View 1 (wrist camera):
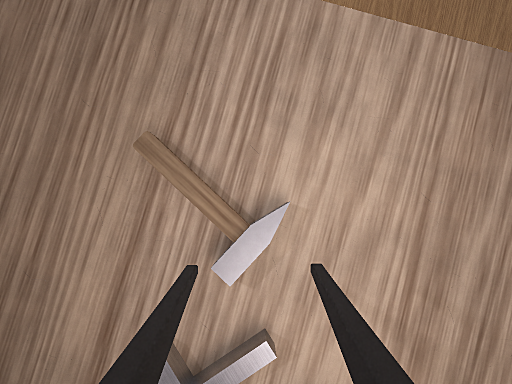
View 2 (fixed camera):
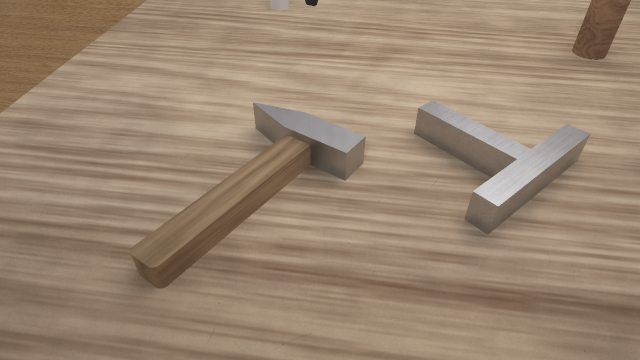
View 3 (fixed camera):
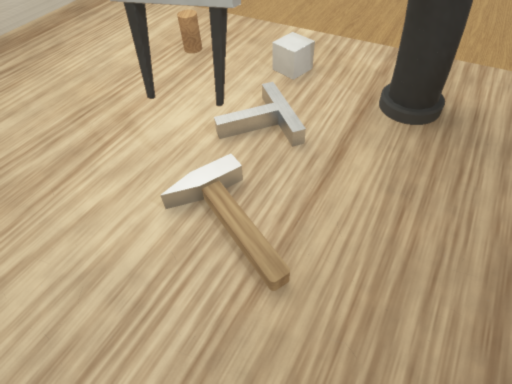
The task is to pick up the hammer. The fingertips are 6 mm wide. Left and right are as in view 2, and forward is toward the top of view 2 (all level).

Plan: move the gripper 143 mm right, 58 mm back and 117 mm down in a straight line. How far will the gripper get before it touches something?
About 170 mm
